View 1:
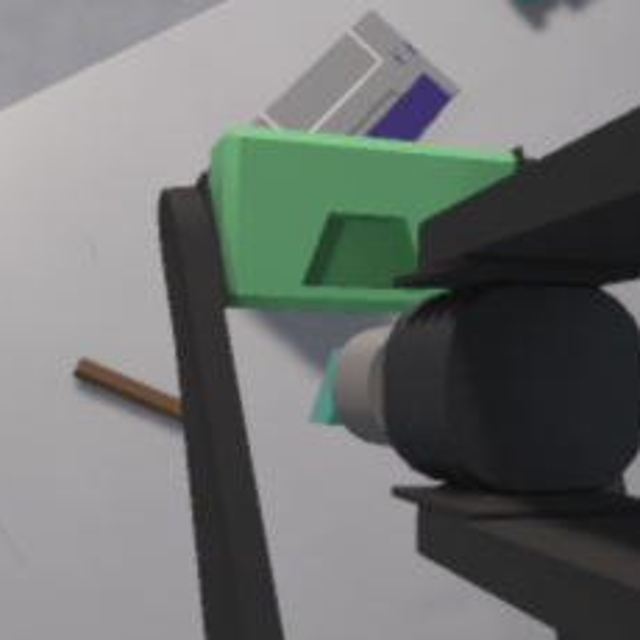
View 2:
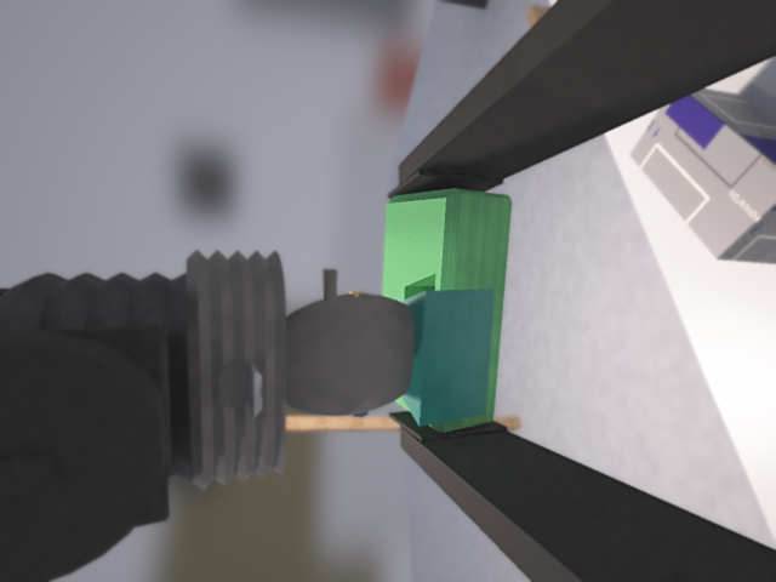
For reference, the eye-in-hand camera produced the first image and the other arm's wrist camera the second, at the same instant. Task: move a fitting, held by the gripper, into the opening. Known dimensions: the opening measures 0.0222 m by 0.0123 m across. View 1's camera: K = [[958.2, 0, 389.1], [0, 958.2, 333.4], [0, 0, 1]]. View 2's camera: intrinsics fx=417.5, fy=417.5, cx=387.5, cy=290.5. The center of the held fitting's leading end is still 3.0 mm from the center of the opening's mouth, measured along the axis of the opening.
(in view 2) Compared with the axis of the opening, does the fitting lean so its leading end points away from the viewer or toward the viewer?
Toward
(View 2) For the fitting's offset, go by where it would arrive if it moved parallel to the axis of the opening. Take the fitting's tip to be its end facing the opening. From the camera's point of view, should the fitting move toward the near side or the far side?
Toward the far side.
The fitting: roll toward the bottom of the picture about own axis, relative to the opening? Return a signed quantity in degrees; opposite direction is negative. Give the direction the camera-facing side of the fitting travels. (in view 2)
0.0
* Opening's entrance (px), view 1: (366, 251)
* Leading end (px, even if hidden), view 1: (369, 386)
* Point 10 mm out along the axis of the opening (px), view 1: (387, 247)
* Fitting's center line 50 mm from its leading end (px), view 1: (502, 387)
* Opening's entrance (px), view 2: (417, 319)
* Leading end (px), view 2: (470, 343)
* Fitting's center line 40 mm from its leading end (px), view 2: (229, 366)
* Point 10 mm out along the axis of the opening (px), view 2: (377, 321)
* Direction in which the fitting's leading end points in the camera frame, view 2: [0.91, -0.03, 0.42]
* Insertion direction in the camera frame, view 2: [0.88, -0.02, 0.48]
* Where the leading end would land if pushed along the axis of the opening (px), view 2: (483, 342)
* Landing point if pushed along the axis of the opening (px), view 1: (363, 384)
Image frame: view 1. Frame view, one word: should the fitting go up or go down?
up
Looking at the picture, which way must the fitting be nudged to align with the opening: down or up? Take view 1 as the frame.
Up
